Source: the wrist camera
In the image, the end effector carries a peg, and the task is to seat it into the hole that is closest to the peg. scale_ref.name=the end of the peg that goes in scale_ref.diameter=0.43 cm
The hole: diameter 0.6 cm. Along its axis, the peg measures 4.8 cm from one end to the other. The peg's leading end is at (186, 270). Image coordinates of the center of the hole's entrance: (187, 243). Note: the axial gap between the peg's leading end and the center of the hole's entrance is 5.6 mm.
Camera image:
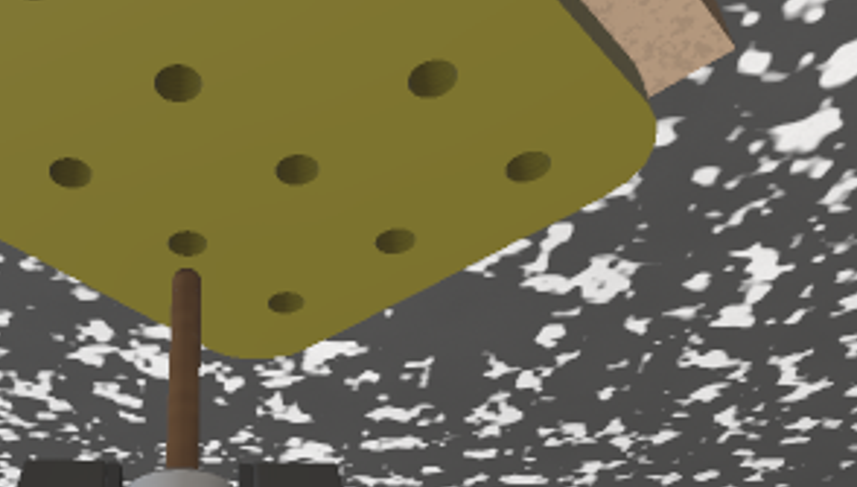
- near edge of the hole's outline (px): (188, 231)
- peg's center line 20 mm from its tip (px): (184, 389)
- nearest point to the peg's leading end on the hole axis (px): (187, 273)
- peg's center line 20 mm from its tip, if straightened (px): (184, 387)
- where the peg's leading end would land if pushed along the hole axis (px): (187, 241)

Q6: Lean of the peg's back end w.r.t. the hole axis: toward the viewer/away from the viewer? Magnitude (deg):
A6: away, 1 deg

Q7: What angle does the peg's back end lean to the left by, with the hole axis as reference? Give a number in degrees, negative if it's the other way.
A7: 0
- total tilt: 1 deg
